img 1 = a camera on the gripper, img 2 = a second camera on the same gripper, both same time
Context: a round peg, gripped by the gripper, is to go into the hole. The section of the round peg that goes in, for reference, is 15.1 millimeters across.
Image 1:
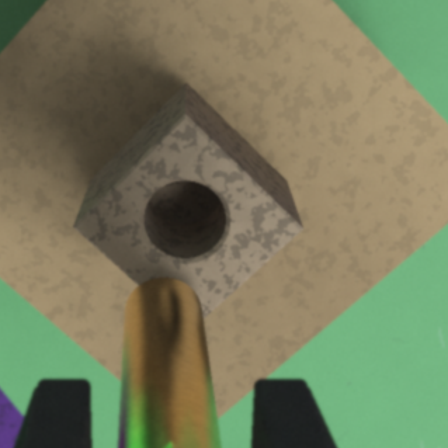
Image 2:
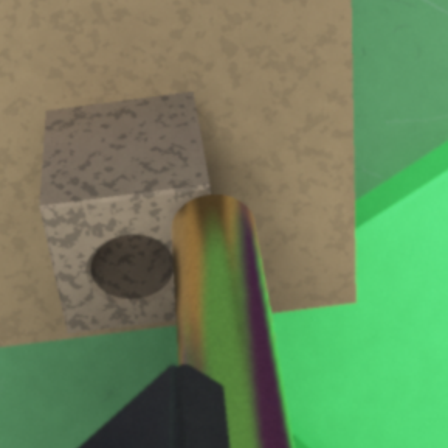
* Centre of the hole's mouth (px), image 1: (184, 221)
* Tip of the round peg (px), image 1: (163, 313)
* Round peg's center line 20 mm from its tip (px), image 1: (165, 361)
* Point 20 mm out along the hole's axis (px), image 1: (183, 260)
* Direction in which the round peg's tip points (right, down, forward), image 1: [0.00, -0.37, 0.93]
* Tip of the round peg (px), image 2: (213, 228)
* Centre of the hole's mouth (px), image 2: (132, 270)
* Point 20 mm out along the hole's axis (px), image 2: (137, 350)
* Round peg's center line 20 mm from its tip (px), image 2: (222, 306)
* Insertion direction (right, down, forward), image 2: [-0.04, -0.50, 0.86]
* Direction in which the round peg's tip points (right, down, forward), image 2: [0.00, -0.48, 0.88]
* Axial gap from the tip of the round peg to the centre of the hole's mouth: 2.7 mm
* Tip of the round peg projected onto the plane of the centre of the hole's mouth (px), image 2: (211, 219)
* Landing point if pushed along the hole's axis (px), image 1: (163, 307)

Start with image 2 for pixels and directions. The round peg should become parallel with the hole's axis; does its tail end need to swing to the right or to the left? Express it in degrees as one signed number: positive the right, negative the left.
+2

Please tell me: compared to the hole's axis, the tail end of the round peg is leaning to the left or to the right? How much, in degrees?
2° left

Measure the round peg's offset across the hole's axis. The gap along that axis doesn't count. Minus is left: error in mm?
15.4 mm

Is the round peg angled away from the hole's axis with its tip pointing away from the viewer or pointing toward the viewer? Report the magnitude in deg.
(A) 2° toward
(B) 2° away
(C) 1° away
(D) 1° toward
B

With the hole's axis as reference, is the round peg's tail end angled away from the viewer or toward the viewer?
Toward

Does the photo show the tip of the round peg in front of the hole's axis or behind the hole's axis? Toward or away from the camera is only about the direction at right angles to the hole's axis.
In front

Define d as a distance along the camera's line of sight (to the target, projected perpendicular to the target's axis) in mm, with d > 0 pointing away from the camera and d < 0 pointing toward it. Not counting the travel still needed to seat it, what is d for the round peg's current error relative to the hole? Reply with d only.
-10.0
